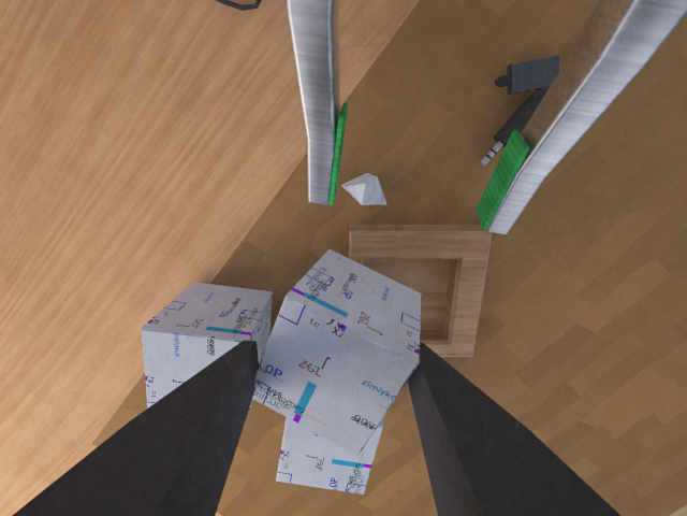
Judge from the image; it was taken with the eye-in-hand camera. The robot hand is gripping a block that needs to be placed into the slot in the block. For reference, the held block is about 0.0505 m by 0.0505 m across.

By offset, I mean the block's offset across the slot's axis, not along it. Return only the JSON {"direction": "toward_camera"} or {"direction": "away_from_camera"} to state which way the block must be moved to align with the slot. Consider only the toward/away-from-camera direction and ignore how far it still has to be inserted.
{"direction": "away_from_camera"}

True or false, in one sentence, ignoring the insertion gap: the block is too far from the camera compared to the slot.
False, it is not too far from the camera.

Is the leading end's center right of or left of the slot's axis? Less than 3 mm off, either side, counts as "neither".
Left

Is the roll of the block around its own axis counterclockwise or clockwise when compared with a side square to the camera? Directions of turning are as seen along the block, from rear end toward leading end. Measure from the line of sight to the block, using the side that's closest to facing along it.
Clockwise

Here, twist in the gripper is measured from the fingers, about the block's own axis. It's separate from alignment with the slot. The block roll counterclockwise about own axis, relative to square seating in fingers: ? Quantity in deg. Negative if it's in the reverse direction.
-23

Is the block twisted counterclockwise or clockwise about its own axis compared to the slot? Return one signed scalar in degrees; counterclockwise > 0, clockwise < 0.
-23

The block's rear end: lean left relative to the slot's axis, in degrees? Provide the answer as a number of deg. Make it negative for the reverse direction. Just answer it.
12

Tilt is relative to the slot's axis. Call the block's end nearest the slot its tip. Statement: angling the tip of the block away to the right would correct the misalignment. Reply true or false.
false

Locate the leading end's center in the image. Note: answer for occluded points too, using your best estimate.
[354, 310]

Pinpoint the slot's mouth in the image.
[408, 302]

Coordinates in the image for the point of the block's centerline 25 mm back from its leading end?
[344, 334]

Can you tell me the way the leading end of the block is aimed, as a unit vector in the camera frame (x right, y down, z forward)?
[0.24, -0.32, 0.91]

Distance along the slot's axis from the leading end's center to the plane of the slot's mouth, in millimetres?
19 mm

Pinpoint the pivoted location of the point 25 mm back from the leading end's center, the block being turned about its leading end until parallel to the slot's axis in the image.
[356, 334]

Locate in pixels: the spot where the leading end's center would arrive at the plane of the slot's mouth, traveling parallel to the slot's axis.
[354, 295]

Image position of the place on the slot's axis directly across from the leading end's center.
[414, 317]

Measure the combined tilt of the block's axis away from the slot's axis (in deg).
13
